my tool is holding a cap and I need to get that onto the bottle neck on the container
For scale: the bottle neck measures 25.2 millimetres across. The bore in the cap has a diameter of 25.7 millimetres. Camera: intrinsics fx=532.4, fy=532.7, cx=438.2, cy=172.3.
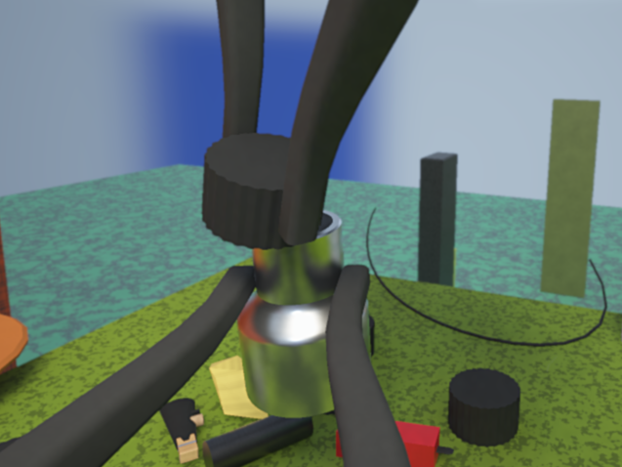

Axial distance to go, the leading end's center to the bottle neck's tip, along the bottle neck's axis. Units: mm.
4.7 mm

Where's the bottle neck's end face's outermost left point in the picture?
(250, 229)

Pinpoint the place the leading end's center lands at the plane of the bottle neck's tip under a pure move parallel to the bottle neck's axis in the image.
(265, 231)

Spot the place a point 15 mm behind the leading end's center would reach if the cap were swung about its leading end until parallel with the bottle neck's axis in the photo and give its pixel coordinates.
(257, 161)

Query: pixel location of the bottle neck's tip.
(295, 223)

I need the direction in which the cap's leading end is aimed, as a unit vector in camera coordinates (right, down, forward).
[-0.24, 0.87, 0.44]

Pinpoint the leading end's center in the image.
(263, 215)

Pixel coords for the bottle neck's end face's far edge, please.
(293, 209)

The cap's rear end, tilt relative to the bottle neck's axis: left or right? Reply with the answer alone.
right

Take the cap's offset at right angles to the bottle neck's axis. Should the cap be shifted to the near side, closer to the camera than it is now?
No

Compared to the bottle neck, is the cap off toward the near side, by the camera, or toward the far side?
Toward the near side, 3.2 mm.

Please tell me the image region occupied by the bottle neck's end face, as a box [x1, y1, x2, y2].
[250, 208, 339, 240]

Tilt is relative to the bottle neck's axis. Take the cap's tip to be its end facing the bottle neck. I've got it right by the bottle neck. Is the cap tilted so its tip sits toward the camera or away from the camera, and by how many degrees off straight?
Tip away from the camera, 14.0°

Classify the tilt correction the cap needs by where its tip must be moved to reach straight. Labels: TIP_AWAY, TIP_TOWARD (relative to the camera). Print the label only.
TIP_TOWARD

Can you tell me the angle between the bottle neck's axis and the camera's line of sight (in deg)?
68.9°
